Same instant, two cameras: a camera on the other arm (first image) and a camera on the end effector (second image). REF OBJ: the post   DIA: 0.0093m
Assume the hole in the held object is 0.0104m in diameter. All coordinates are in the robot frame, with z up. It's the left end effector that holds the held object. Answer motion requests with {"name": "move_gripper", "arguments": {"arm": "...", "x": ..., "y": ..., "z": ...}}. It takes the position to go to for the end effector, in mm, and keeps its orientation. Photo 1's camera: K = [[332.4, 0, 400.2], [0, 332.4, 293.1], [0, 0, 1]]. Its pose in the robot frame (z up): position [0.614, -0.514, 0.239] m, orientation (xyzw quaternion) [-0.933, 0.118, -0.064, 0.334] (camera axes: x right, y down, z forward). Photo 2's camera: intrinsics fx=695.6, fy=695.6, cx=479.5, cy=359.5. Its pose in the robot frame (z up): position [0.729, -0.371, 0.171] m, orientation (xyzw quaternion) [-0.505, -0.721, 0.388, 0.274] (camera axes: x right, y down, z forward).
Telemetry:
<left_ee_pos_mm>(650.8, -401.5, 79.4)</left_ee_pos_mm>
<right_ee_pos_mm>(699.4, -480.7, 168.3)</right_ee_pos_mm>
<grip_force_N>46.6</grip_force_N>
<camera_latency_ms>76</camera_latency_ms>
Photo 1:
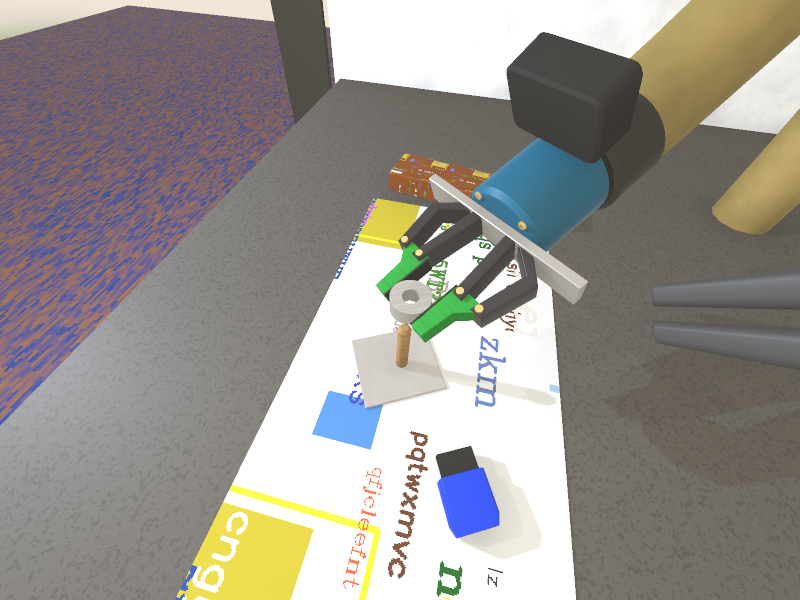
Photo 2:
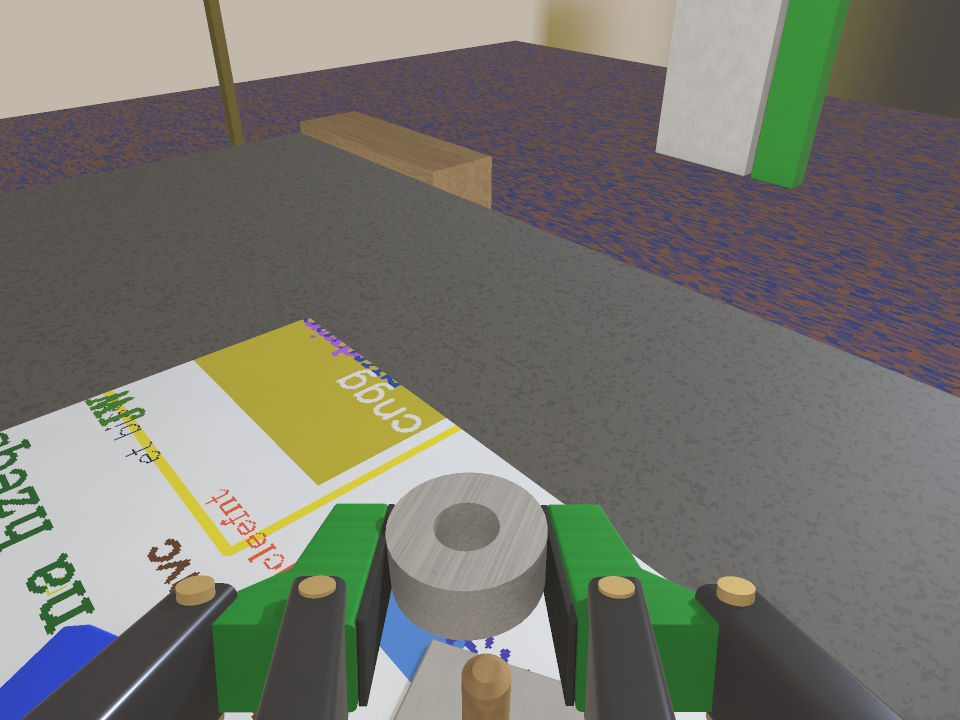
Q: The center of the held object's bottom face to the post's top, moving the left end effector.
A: {"name": "move_gripper", "arguments": {"arm": "left", "x": 649.7, "y": -398.5, "z": 53.2}}
